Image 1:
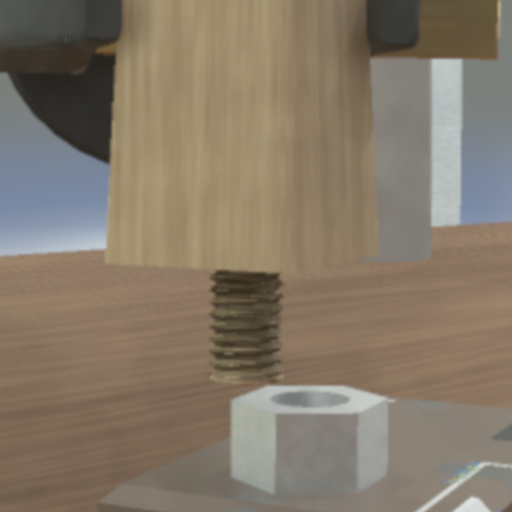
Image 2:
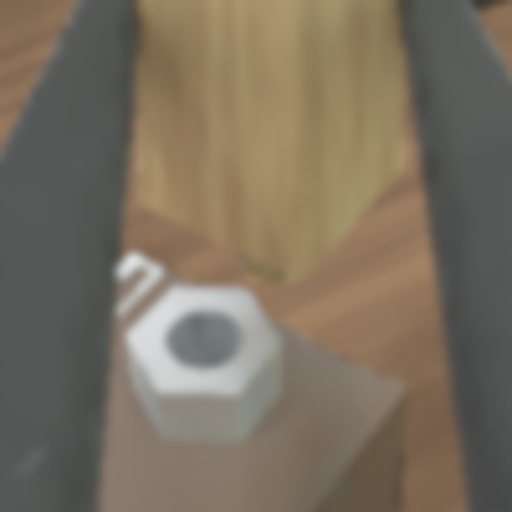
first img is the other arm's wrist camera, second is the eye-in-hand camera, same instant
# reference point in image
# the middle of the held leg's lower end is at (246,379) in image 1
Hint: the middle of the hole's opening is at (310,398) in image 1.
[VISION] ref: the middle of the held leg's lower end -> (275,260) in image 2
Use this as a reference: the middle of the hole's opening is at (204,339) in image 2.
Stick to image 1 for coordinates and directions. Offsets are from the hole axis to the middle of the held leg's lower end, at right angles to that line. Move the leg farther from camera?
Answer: Yes
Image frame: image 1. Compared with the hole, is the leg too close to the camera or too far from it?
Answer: Too close
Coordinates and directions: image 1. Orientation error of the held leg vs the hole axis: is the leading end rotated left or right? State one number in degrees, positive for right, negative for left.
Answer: 0
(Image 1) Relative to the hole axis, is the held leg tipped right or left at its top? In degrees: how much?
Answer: 0°
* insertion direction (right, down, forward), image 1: [-0.01, 1.00, 0.06]
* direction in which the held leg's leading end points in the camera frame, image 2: [0.03, 0.75, 0.66]
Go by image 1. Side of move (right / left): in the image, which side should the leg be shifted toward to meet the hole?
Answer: Right
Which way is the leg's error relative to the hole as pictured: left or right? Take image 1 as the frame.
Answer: Left
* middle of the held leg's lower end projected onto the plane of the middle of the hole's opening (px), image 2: (275,283)
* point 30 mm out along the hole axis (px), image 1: (311,129)
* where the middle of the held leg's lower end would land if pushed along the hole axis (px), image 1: (246,416)
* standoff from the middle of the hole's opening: 4 mm
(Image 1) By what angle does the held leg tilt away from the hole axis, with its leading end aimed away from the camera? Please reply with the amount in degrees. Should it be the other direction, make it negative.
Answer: 0
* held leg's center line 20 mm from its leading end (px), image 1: (246,187)
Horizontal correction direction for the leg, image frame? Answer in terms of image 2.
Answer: left
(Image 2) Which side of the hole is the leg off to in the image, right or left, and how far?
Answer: Right, 9 mm
